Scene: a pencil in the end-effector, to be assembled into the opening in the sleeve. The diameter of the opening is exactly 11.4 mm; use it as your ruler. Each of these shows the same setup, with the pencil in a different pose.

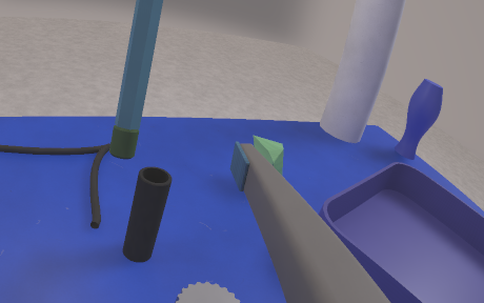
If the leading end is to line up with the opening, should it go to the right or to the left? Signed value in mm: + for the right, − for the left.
15.6
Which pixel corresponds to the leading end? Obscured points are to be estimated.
(121, 155)
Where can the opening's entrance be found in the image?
(155, 175)
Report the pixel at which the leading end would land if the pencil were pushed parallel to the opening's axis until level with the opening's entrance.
(119, 169)

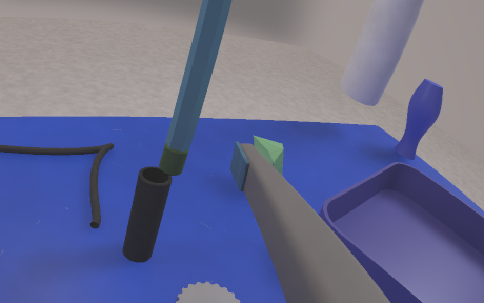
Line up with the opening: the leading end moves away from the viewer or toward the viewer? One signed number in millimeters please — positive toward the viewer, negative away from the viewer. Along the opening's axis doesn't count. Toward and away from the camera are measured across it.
6.2
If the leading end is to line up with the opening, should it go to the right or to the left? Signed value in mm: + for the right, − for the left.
-5.5
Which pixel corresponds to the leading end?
(170, 170)
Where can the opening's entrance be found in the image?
(155, 175)
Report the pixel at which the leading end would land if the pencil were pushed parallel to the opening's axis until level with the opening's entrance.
(169, 171)

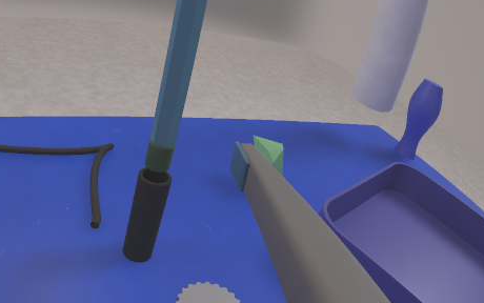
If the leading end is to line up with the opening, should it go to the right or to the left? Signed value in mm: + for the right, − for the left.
0.3
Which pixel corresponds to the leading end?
(156, 167)
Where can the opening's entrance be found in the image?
(155, 175)
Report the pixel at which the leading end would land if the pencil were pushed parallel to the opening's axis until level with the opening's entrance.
(154, 175)

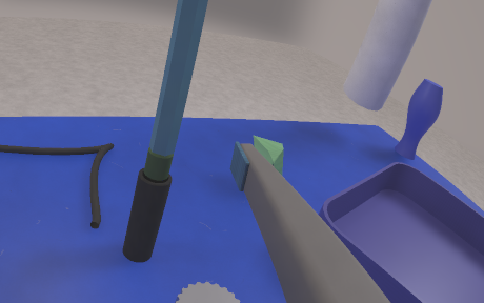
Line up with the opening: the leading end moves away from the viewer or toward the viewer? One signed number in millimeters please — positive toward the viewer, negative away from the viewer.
0.0
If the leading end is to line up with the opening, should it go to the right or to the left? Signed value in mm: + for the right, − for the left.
0.0
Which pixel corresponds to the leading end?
(155, 175)
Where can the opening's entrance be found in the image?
(155, 175)
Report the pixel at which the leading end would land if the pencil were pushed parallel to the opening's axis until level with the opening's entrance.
(155, 175)

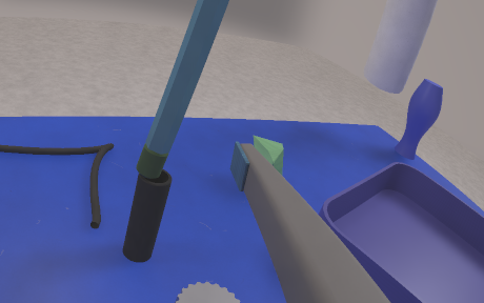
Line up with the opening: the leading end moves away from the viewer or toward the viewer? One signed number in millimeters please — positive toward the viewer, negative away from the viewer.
-1.3
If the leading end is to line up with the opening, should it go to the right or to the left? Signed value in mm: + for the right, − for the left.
3.7
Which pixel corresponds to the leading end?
(147, 172)
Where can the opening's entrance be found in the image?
(155, 175)
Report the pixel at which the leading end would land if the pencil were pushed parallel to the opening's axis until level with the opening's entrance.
(146, 175)

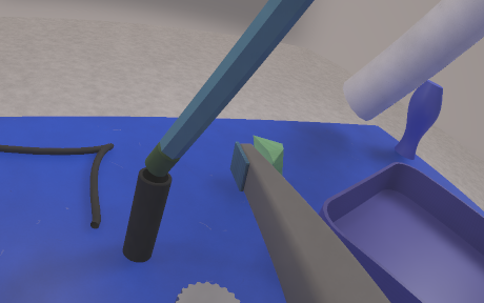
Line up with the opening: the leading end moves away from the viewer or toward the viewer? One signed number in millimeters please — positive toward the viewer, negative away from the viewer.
-2.9
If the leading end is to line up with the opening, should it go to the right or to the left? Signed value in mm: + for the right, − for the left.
0.9
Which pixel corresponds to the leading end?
(155, 167)
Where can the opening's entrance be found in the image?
(155, 175)
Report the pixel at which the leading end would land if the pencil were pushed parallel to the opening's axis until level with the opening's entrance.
(152, 178)

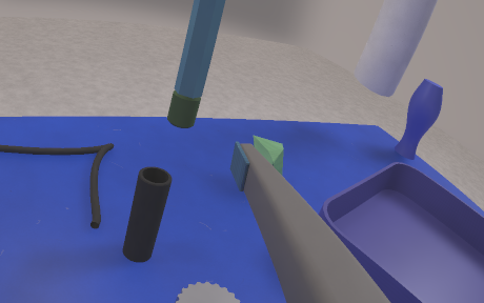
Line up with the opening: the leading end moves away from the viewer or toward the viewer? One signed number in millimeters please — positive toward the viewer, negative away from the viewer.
-4.0
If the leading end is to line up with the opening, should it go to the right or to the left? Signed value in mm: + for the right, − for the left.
-4.7
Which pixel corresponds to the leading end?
(180, 123)
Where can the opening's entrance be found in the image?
(155, 175)
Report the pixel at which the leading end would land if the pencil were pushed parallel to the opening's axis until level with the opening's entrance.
(165, 183)

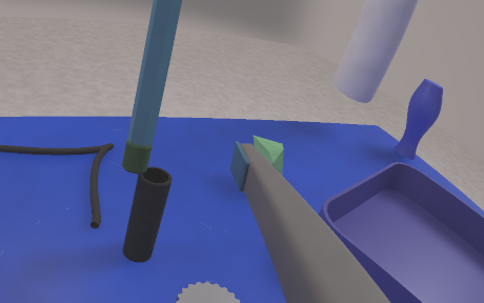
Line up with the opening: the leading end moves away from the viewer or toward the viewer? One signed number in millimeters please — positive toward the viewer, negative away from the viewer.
-3.0
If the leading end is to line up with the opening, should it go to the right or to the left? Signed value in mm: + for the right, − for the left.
9.4
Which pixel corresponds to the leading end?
(133, 169)
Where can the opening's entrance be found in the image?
(155, 175)
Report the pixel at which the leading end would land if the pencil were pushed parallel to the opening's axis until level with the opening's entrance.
(132, 174)
